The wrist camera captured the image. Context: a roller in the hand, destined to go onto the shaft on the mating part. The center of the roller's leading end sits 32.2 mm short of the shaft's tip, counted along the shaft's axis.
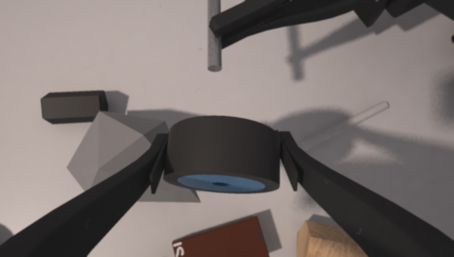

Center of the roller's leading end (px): (224, 136)
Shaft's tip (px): (214, 68)
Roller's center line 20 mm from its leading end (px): (221, 182)
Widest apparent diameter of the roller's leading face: 110 px
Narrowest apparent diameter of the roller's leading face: 36 px
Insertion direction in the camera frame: [-0.02, -0.96, 0.29]
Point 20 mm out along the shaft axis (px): (215, 109)
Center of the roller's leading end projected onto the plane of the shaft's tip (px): (223, 68)
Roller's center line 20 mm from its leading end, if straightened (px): (225, 183)
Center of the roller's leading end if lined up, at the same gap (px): (215, 136)

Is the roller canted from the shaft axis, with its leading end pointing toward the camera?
No
